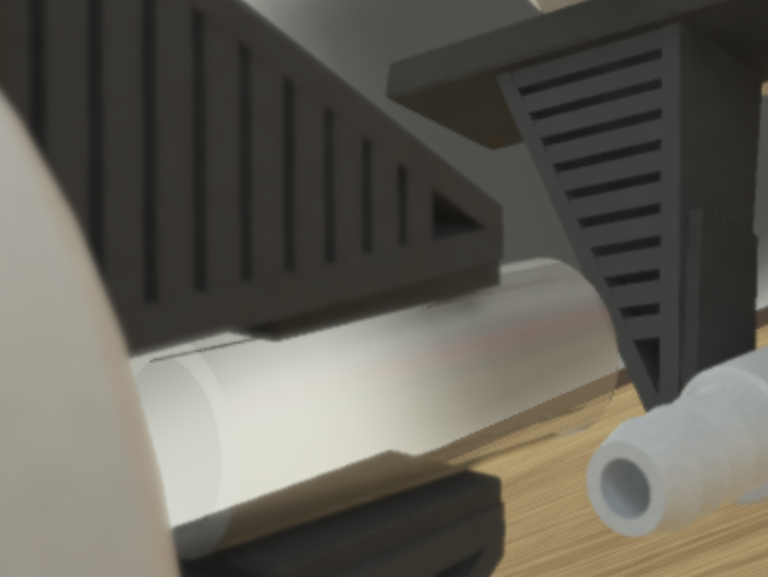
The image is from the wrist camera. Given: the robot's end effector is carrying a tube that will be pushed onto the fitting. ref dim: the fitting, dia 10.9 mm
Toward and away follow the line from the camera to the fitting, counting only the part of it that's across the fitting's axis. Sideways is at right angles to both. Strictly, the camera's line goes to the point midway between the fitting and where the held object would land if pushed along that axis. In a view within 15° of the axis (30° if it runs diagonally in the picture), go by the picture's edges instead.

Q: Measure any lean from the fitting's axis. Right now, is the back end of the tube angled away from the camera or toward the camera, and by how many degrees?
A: Away from the camera, 6 degrees
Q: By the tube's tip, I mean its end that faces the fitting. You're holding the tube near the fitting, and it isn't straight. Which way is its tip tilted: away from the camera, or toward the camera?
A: toward
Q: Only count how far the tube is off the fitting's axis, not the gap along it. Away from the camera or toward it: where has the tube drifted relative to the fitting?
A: Toward it
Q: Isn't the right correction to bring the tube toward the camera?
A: No
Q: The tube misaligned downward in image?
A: No
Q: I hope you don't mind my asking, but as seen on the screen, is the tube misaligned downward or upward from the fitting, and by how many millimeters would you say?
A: Upward, 13.4 mm
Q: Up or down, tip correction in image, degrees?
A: Up 3°
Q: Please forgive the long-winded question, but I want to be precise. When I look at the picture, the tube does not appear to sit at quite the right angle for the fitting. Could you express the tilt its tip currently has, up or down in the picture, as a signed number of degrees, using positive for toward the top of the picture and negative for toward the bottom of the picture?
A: -3°
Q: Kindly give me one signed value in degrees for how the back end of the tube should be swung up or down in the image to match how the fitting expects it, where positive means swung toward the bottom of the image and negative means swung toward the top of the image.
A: +3°
